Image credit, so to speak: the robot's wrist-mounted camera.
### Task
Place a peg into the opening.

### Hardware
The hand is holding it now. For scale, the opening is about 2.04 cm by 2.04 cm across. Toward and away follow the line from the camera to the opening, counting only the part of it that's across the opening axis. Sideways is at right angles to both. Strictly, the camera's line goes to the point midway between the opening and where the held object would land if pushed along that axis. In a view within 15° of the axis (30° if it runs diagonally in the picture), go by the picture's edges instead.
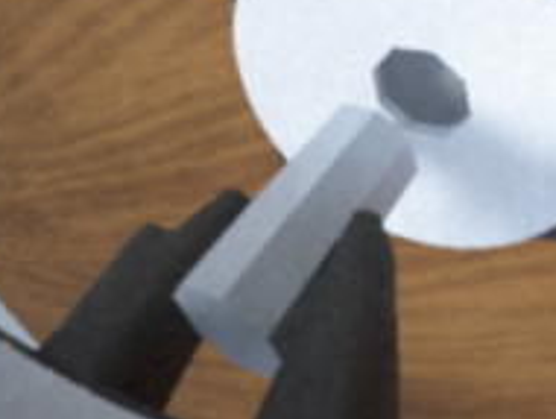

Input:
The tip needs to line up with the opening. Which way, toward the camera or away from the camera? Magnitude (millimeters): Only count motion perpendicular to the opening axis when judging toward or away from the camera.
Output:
8 mm toward
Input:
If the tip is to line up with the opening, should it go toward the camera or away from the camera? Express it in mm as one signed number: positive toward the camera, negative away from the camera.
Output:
8
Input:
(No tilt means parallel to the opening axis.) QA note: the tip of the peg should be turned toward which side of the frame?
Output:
Left
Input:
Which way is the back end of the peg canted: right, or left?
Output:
It's canted left.
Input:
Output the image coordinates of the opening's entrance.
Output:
(420,93)
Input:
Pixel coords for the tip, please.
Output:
(371,147)
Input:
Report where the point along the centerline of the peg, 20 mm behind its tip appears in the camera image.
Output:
(318,214)
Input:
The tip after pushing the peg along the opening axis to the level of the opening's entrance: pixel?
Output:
(395,111)
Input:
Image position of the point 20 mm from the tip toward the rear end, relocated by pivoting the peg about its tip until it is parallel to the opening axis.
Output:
(326,217)
